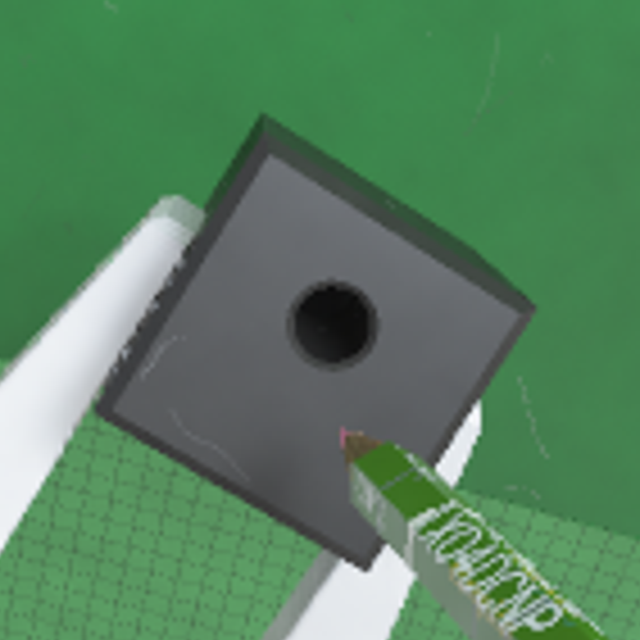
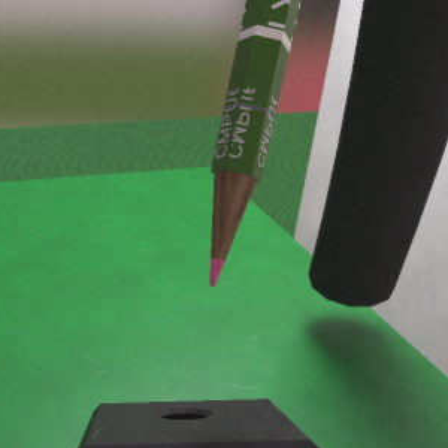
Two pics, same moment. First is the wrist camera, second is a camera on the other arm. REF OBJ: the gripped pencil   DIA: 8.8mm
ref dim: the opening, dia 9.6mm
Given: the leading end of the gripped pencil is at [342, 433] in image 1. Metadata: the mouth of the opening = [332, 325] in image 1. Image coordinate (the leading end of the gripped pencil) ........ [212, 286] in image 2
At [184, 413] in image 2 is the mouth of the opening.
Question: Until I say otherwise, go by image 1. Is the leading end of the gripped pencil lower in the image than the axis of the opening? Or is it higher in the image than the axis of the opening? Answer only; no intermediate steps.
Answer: lower
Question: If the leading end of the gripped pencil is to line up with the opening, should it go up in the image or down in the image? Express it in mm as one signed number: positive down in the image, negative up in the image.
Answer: -9
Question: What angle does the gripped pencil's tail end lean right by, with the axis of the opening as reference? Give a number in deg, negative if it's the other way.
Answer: 12
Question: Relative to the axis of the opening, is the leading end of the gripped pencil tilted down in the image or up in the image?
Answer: up
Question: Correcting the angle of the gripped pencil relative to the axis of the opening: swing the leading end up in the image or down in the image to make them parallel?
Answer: down
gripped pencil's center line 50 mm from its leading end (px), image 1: [481, 580]
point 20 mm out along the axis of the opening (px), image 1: [339, 349]
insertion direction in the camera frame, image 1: [-0.15, -0.24, 0.96]
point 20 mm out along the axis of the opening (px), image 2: [183, 311]
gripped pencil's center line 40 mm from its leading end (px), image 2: [265, 40]
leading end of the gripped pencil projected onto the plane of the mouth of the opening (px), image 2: [212, 421]
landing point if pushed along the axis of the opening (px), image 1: [334, 396]
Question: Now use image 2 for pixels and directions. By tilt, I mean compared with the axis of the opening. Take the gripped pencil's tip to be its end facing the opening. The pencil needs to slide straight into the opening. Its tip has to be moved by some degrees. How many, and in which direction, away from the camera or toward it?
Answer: 3 degrees, away from the camera.
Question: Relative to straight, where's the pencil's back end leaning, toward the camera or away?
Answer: It's leaning away from the camera.
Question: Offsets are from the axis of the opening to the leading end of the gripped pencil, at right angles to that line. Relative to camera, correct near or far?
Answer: Far
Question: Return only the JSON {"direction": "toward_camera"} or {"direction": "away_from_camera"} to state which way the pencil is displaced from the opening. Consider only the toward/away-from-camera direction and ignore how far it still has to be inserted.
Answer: {"direction": "toward_camera"}
